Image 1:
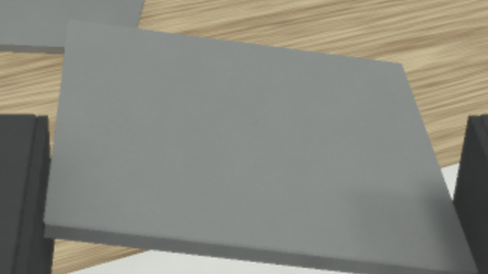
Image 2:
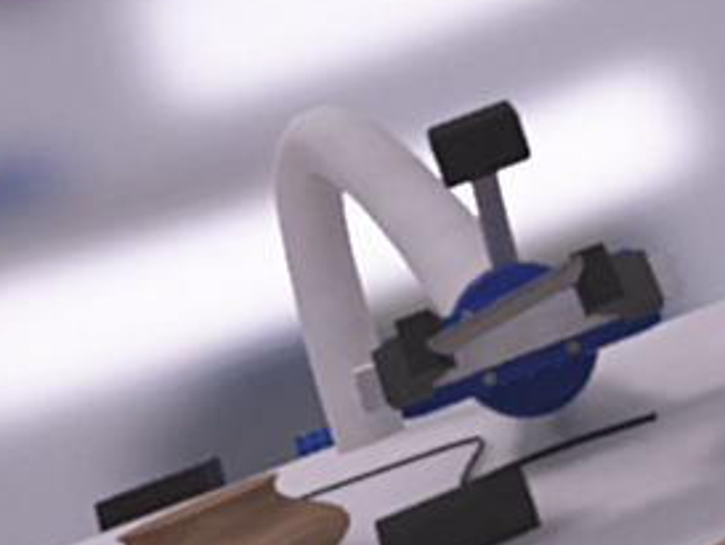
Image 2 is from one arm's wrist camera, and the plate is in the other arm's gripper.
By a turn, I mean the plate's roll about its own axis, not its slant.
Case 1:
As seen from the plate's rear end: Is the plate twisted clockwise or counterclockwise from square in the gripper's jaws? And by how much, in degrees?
Clockwise, 9°

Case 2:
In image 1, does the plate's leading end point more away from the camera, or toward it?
Away
